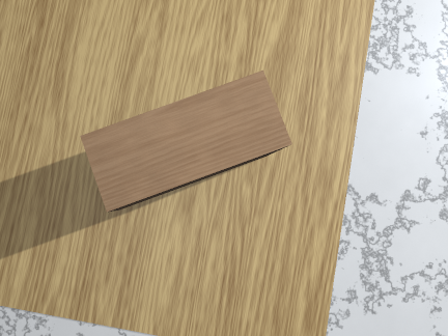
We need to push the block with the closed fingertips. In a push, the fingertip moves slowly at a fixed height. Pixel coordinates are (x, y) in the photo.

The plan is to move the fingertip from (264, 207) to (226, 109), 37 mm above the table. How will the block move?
It slides, and turns counterclockwise by about 35° (seen from above).
